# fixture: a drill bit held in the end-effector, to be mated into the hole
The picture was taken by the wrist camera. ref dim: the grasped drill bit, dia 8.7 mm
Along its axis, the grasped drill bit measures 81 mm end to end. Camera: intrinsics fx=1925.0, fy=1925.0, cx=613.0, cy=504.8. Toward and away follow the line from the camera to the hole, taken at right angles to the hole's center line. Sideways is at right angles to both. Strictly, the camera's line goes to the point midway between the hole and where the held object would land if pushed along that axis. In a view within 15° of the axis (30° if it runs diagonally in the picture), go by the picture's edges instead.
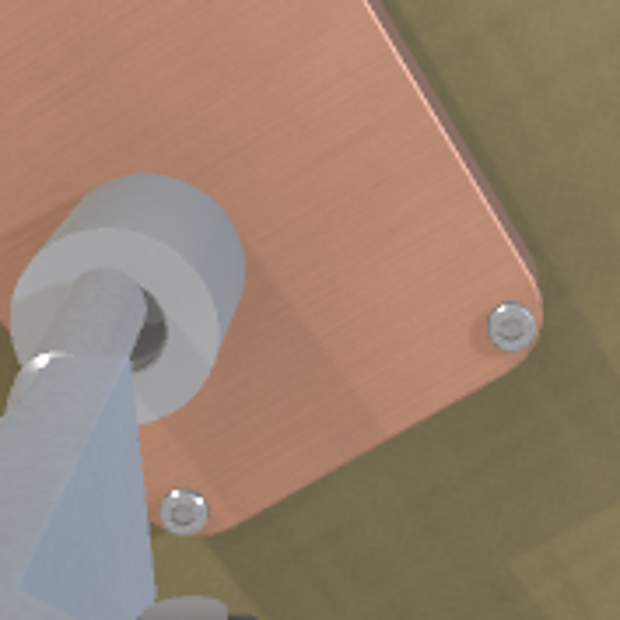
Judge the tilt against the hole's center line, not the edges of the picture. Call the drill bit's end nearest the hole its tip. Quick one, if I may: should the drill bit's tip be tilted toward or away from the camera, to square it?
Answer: Toward

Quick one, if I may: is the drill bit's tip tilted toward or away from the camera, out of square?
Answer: Away

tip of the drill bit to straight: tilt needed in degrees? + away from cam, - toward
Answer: -3°

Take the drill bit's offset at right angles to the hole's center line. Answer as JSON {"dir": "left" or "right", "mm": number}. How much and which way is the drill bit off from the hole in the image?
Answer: {"dir": "left", "mm": 2}

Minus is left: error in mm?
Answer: -2 mm

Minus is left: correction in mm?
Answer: 2 mm

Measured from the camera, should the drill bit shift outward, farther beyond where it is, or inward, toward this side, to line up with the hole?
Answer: Outward

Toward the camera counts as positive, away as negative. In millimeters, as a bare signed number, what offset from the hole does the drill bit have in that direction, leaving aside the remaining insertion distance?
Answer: 3
